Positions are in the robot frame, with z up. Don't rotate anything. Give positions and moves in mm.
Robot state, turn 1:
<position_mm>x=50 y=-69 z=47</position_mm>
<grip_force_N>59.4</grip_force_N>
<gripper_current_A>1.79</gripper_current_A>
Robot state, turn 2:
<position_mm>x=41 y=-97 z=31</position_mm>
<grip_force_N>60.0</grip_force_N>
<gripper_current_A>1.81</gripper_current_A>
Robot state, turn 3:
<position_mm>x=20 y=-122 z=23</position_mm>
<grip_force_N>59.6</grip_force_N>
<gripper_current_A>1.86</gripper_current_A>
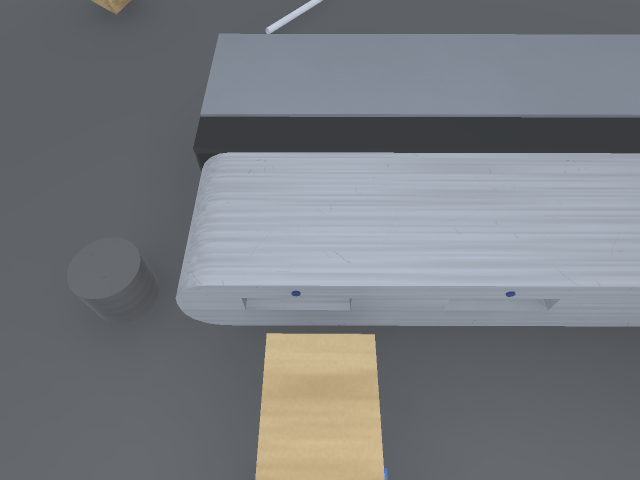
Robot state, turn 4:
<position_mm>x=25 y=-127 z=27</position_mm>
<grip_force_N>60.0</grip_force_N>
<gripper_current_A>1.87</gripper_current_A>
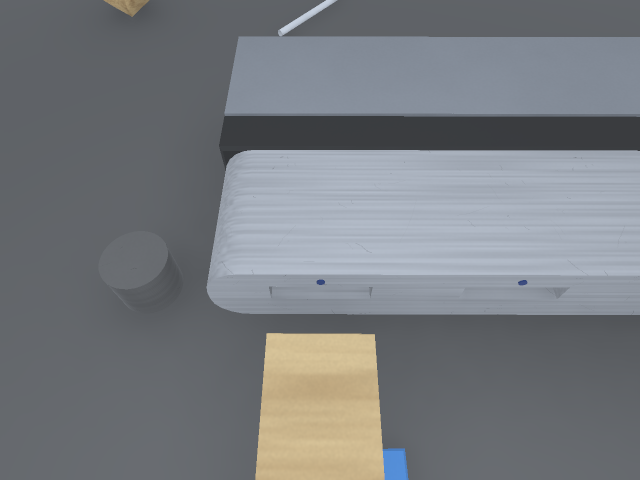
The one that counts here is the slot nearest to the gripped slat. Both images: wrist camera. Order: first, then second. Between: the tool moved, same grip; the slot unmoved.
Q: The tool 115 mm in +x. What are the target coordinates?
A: x=140 y=-127 z=27

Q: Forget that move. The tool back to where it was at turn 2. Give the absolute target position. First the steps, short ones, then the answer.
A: Now at x=25 y=-127 z=27
Move by x=16 y=30 z=4
x: 25 + 16 = 41
y: -127 + 30 = -97
z: 27 + 4 = 31
Answer: x=41 y=-97 z=31
